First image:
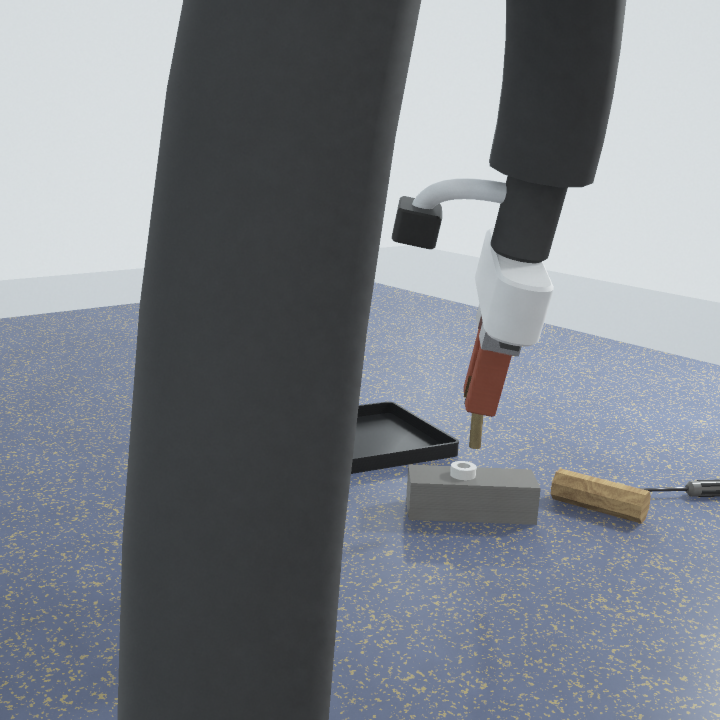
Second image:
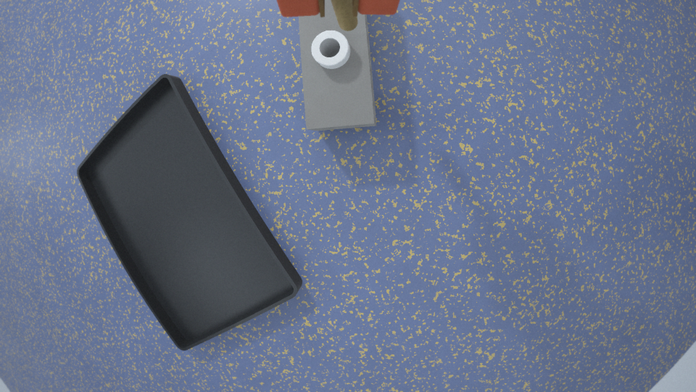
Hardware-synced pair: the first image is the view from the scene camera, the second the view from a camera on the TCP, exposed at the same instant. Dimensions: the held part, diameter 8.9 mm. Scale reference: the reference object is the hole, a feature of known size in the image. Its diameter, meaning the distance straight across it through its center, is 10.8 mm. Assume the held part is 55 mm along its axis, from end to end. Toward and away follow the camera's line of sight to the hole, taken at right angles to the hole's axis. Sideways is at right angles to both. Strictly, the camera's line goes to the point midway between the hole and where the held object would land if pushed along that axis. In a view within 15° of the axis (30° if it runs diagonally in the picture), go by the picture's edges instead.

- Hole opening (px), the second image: [329, 47]
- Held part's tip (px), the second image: [348, 22]
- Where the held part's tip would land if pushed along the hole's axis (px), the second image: [352, 35]
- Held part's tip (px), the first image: [474, 446]
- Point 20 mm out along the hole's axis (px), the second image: [322, 36]
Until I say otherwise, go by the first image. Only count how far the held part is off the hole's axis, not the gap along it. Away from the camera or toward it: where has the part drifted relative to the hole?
Toward it
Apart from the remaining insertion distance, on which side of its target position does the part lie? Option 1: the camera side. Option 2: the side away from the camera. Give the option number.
1
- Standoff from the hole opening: 20 mm
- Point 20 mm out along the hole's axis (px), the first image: [465, 441]
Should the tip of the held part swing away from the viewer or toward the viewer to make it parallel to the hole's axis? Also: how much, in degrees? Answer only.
2.6° toward
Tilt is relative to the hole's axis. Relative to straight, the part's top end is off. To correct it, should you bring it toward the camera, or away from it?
away
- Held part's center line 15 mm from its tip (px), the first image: [476, 428]
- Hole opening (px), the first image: [463, 465]
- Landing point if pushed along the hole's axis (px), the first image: [472, 472]
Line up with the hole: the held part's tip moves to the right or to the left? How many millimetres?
7 mm left
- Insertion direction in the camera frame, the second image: [0.12, -0.16, 0.98]
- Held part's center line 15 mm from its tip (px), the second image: [345, 10]
